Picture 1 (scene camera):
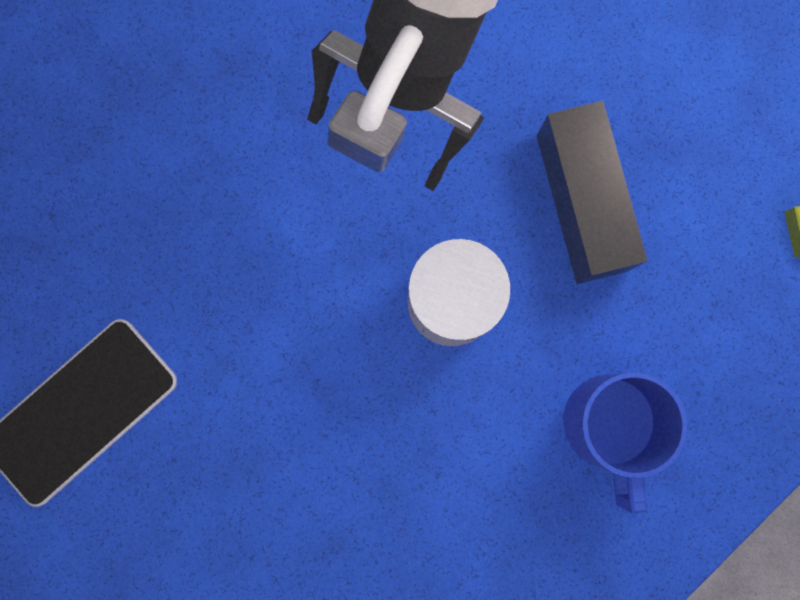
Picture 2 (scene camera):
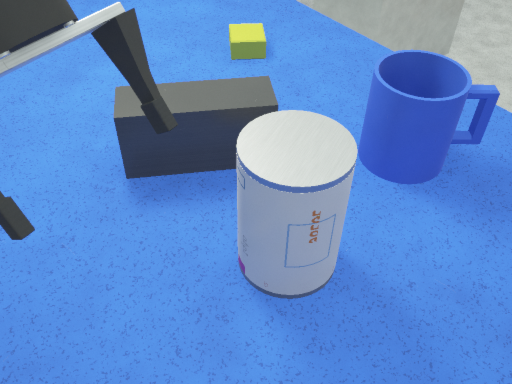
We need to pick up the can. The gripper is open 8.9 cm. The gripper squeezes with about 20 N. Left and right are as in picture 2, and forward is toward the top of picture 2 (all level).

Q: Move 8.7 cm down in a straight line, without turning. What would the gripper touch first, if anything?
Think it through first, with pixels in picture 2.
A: Path of the gripper's tip: (103, 176) to (129, 278)
Height above the table: 13.1 cm to 4.5 cm
Nothing is in the way.
Answer: Nothing
